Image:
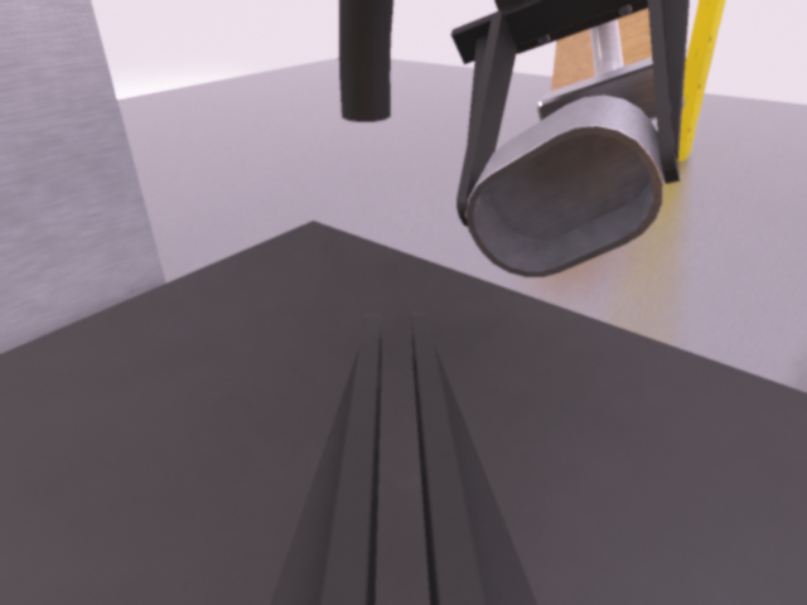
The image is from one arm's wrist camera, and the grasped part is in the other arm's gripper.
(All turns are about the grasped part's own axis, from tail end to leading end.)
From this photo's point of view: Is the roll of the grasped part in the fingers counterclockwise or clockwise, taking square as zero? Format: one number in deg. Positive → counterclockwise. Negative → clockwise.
16
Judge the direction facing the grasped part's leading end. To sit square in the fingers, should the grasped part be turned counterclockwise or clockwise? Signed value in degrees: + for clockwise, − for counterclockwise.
16
